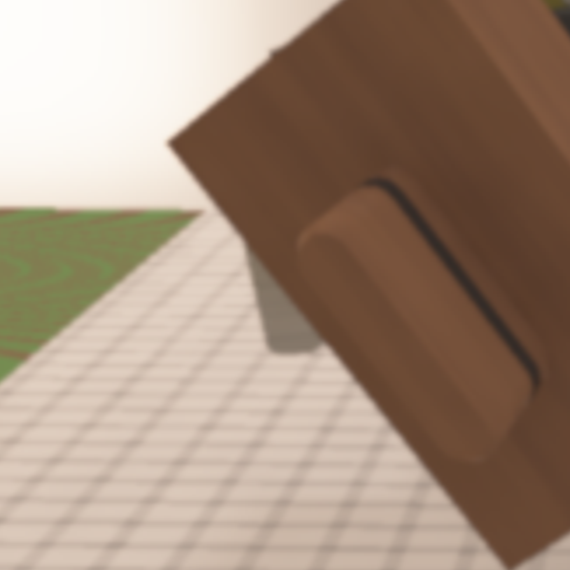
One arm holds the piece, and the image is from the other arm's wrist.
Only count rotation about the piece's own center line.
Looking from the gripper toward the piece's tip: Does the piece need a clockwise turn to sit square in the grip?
No
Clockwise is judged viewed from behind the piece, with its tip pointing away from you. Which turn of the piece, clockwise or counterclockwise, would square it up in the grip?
Counterclockwise
